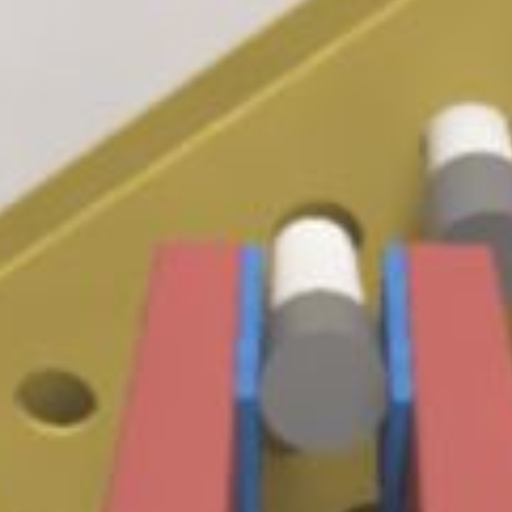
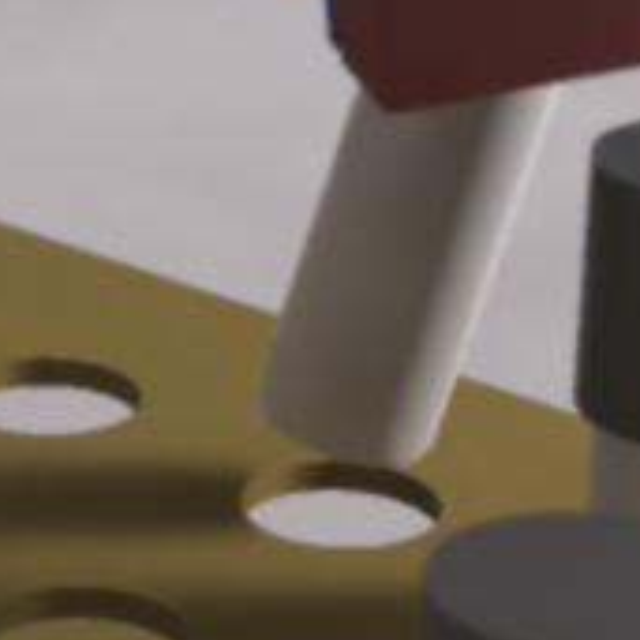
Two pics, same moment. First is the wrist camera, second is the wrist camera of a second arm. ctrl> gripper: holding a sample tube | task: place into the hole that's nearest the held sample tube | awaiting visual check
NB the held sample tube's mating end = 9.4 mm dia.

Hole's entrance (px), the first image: [318, 239]
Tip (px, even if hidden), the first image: [312, 258]
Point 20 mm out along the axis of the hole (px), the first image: [318, 339]
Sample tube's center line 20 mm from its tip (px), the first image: [317, 312]
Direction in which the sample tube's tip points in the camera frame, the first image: [0.05, -0.30, 0.95]
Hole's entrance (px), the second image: [340, 503]
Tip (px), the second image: [338, 429]
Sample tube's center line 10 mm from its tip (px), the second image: [400, 252]
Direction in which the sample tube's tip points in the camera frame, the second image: [-0.30, 0.90, 0.33]
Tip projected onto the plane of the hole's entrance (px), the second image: [335, 497]
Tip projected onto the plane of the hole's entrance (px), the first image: [312, 240]
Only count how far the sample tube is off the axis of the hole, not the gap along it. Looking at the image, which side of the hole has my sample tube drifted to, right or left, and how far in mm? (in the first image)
Left, 1 mm
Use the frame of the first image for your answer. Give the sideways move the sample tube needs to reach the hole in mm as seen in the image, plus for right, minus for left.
+1 mm
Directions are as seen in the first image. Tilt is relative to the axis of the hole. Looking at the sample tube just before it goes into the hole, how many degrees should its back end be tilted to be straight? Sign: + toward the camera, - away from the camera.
-16°
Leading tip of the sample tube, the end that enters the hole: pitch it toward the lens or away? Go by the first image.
Toward the lens
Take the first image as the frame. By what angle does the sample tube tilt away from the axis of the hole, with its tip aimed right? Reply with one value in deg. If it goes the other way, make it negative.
-1
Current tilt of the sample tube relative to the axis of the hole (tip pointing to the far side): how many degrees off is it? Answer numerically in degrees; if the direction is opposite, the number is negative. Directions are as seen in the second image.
-3
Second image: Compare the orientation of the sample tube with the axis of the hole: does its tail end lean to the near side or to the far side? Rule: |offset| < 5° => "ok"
ok
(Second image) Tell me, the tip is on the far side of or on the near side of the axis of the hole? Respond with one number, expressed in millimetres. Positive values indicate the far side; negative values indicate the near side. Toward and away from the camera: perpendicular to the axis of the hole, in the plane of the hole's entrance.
+1
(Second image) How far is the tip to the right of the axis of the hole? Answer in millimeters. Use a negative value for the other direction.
0
